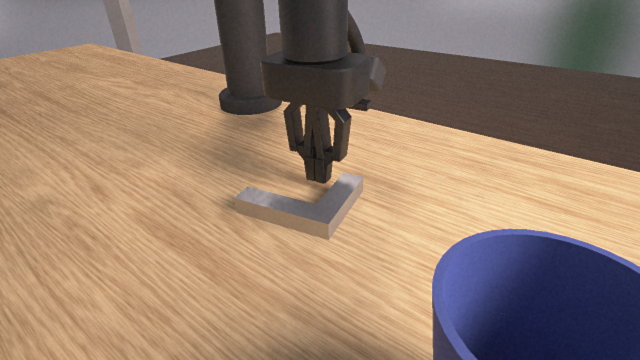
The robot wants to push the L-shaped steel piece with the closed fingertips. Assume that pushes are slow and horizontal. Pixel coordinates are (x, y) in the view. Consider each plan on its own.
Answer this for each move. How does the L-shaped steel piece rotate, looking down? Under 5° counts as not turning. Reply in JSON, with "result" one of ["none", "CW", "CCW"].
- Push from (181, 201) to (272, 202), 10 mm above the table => {"result": "none"}
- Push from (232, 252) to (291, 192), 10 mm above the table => {"result": "CW"}
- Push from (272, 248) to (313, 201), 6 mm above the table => {"result": "none"}
